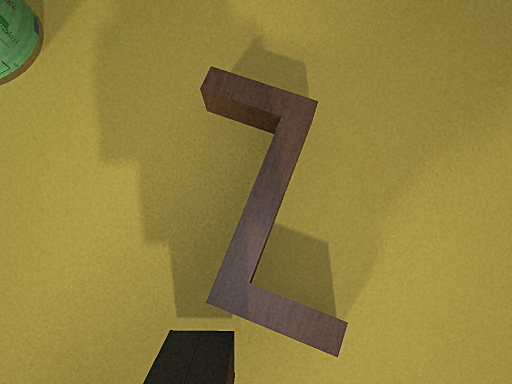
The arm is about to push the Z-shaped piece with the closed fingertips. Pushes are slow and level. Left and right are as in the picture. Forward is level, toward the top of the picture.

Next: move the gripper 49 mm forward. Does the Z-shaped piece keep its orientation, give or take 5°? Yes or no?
No
